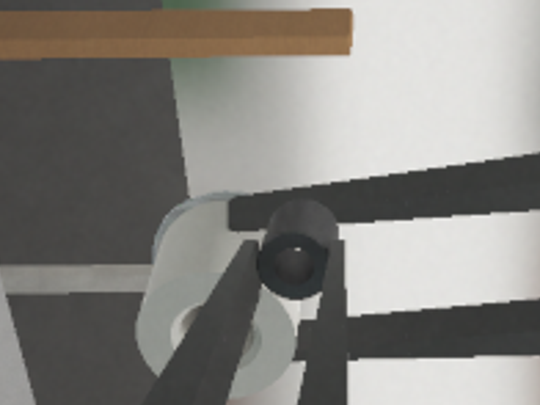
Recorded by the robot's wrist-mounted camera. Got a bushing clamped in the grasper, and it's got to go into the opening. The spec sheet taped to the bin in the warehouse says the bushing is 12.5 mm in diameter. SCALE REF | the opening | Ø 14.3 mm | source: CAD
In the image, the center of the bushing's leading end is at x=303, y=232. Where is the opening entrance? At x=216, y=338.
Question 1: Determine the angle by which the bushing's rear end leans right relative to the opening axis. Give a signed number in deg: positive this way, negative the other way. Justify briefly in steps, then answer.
Leading end at x=303, y=232
10 mm back along its center line: x=297, y=254
If it were straight, that would be at x=300, y=264
The difference has a component of 4.1 px left
At about 5.96 px/mm, that's 4.1 / 5.96 = 0.7 mm
Its rear end leans asin(0.7 / 10) = 4° that way, so its leading end points right
So: -4
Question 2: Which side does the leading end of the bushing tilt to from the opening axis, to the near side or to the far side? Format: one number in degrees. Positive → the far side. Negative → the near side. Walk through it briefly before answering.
If it were straight, the bushing would be seen about 32° from end-on
It's seen about 22° from end-on
Its rear end leans 32 - 22 = 10° to the near side, so its leading end points to the far side
So: 10
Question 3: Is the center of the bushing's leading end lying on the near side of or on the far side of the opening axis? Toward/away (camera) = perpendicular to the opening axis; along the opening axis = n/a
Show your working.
Leading end at x=303, y=232, opening at x=216, y=338
Gap along the axis ≈ 2.3 mm
Pushed straight in, it lands at x=304, y=225
Its miss has a component of 124.6 px to the near side
Scale that way ≈ 4.46 px/mm
Offset = 124.6 / 4.46 = 27.9 mm
So: near side
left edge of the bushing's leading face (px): x=268, y=225
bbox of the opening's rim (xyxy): [178, 307, 253, 367]
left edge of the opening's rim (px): x=178, y=332
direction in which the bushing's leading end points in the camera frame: [0.02, -0.35, 0.94]
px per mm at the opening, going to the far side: 4.2
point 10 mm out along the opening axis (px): x=209, y=371
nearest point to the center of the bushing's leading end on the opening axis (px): x=214, y=345
